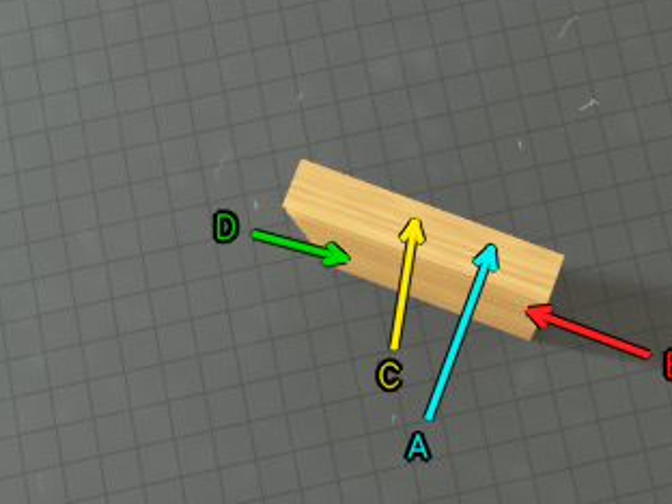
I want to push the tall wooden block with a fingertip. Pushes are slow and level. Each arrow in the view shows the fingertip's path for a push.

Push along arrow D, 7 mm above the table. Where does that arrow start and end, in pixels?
From (254, 234) to (344, 258)

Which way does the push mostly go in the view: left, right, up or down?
right

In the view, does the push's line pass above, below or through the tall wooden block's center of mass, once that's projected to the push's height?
Through it

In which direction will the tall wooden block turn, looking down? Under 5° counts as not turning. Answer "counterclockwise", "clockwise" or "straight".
straight
